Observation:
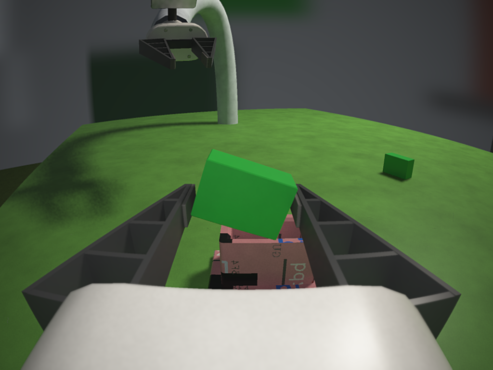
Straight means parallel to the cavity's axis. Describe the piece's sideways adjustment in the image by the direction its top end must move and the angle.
Left, 18°
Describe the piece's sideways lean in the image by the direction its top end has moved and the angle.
Right, 18°
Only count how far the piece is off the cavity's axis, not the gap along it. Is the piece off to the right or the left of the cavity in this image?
The left
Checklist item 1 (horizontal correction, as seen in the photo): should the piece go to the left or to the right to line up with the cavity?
Right
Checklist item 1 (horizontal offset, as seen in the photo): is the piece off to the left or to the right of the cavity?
Left
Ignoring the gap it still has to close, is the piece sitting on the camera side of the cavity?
Yes
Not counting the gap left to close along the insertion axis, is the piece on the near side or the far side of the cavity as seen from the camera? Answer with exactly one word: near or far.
near
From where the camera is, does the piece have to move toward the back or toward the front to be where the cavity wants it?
back
